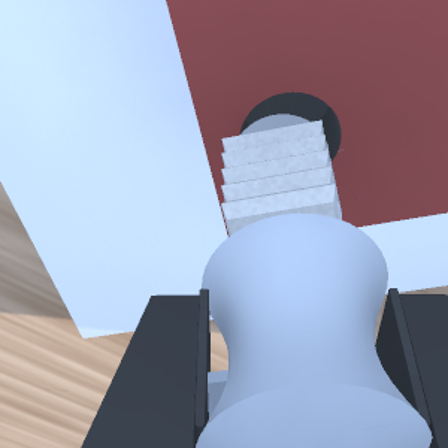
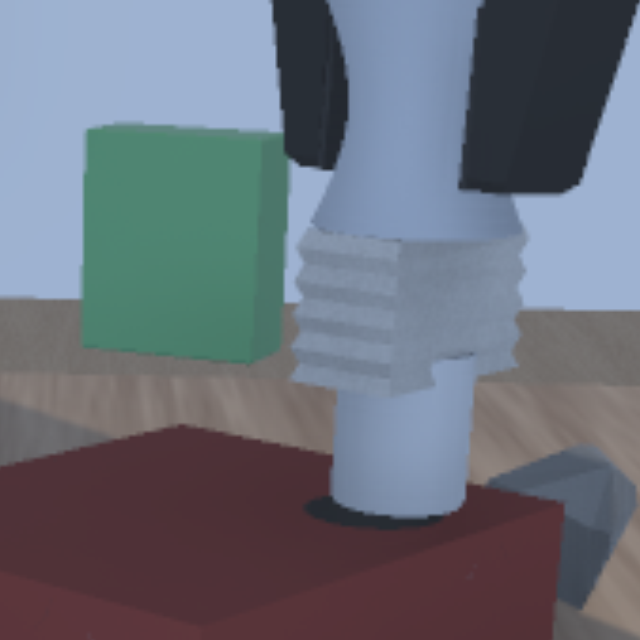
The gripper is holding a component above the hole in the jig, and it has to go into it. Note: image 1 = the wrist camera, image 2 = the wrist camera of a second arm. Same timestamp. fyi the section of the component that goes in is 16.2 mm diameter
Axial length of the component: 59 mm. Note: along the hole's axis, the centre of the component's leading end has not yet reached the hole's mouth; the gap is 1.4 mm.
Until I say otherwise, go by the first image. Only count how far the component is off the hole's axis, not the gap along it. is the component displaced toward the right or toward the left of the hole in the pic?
toward the left

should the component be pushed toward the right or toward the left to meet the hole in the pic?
toward the right

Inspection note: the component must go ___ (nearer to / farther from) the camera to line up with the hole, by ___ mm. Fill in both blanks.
Nearer to, 2 mm

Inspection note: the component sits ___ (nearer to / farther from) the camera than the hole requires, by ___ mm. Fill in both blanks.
Farther from, 2 mm
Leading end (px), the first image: [280, 155]
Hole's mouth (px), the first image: [290, 139]
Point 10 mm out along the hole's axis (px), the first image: [294, 172]
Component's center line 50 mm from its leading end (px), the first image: [305, 389]
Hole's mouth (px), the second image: [373, 511]
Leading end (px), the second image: [397, 500]
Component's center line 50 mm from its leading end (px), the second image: [427, 74]
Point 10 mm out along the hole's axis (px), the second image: [379, 430]
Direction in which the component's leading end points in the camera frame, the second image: [-0.02, 0.94, 0.33]
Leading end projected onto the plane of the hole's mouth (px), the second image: [396, 511]
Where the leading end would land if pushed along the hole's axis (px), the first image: [279, 151]
